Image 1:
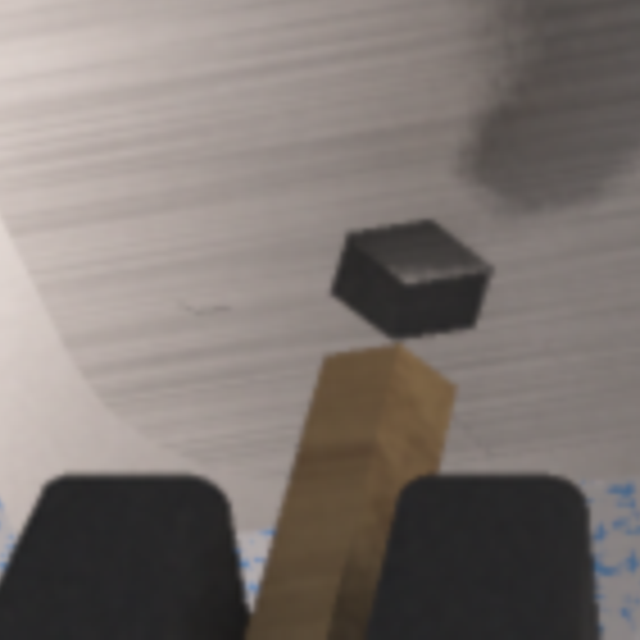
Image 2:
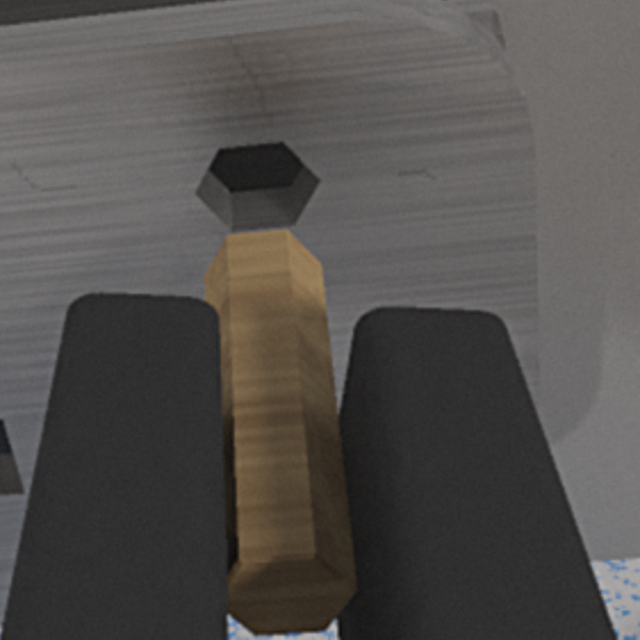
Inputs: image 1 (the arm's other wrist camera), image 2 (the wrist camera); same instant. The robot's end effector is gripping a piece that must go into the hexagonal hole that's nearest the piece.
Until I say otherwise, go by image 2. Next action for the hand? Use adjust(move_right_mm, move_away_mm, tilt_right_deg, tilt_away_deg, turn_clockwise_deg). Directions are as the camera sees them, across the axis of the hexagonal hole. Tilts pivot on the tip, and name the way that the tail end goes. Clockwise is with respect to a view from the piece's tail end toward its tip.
adjust(0.0, -0.1, 0, -1, 0)
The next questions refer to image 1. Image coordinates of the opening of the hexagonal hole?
[411, 281]
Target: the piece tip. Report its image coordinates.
[383, 395]
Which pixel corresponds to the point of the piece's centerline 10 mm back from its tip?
[345, 544]
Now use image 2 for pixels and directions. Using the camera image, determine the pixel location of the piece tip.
[262, 267]
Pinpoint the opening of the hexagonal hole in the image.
[257, 187]
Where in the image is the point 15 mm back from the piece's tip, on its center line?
[273, 440]
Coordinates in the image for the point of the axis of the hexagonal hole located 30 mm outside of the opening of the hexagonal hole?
[279, 528]
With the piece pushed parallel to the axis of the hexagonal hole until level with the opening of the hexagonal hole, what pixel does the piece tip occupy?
[257, 188]
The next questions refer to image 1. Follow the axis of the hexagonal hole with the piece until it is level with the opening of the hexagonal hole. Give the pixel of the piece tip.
[411, 280]
